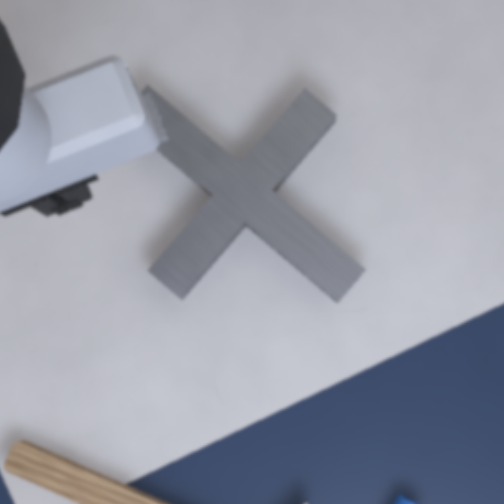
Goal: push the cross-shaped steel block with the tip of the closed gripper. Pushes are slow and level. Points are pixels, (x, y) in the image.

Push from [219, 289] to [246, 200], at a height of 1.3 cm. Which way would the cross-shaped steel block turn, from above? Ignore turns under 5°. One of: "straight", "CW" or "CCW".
straight

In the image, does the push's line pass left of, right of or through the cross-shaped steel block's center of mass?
Through it

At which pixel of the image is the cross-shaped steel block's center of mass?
[243, 195]
